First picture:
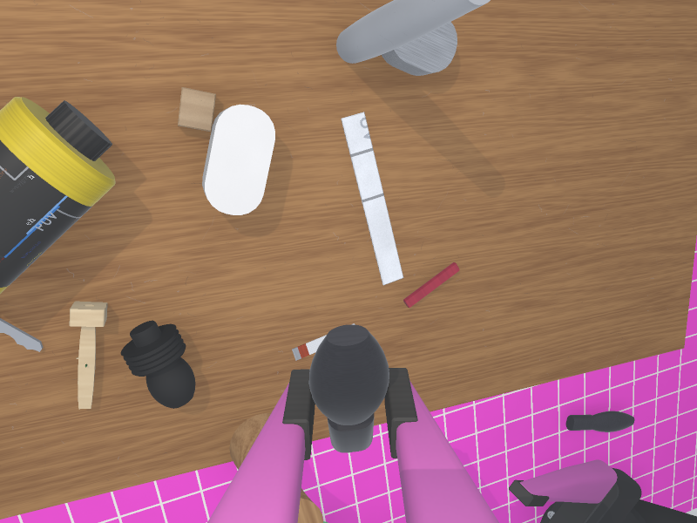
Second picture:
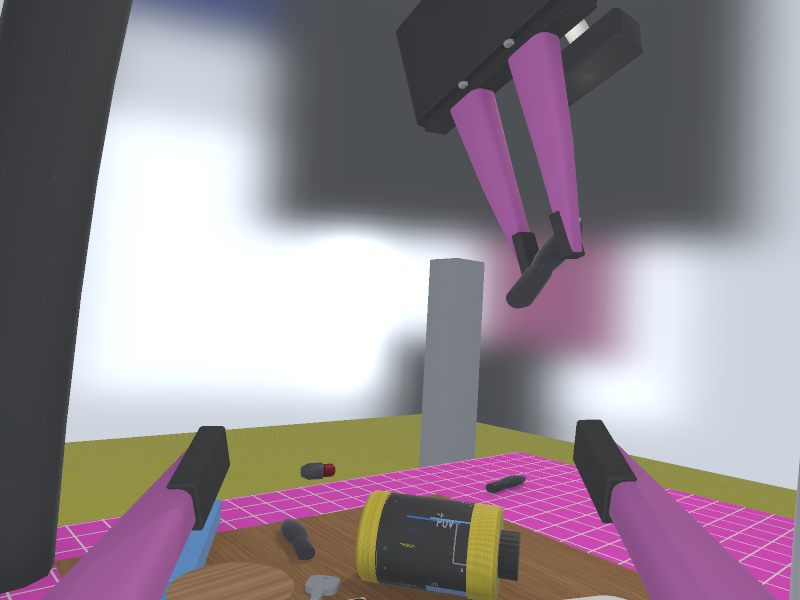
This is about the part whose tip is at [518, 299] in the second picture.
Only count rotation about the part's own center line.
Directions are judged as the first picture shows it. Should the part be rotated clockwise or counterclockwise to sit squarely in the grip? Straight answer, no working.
clockwise
